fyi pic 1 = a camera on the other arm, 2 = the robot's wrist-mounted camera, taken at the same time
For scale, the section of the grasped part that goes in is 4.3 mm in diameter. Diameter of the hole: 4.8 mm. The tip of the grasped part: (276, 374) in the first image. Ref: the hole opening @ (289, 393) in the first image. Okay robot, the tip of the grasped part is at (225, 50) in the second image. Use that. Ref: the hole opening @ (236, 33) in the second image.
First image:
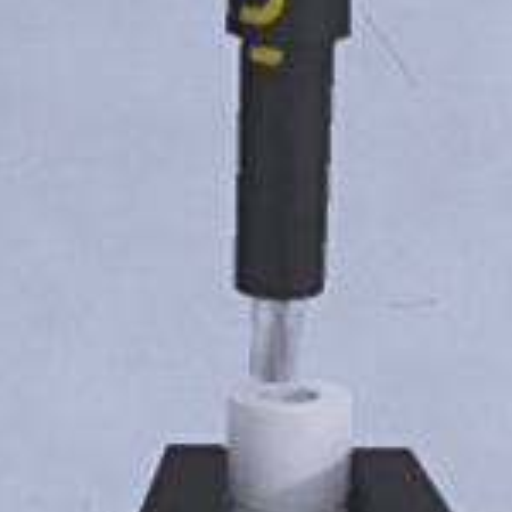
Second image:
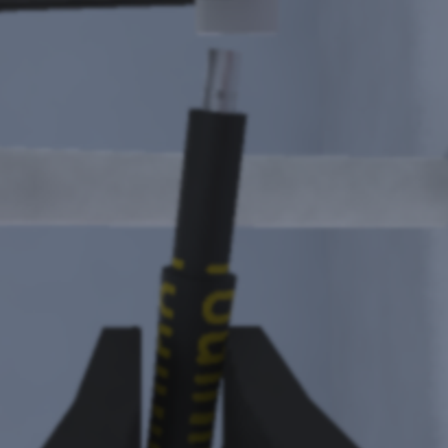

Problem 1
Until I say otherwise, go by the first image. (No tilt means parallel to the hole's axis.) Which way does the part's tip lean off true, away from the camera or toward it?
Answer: Away
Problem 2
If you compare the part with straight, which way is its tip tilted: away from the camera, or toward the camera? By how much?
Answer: Away from the camera, 6 degrees
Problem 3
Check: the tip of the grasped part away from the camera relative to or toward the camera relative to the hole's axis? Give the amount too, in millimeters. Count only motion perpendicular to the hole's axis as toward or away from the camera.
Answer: 1.5 mm toward
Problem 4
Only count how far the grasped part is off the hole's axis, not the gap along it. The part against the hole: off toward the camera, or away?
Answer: toward the camera
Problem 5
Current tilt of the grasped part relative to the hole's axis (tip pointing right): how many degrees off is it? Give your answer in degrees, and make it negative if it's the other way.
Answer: -1
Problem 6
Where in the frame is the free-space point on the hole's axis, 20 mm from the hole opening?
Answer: (295, 148)
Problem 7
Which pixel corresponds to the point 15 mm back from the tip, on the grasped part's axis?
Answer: (282, 192)
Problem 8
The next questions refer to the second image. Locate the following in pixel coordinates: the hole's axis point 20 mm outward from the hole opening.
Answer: (235, 197)
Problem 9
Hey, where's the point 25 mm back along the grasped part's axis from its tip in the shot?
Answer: (201, 253)
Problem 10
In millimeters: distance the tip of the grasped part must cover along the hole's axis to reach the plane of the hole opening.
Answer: 2.0 mm
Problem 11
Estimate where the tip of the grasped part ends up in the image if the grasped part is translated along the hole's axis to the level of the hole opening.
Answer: (225, 33)
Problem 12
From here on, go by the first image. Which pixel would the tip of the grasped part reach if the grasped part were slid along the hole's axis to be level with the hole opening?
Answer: (275, 398)
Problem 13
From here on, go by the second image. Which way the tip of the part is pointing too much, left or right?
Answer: It points too much to the right.
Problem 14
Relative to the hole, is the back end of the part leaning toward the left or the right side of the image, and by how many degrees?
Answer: Toward the left side, 6 degrees
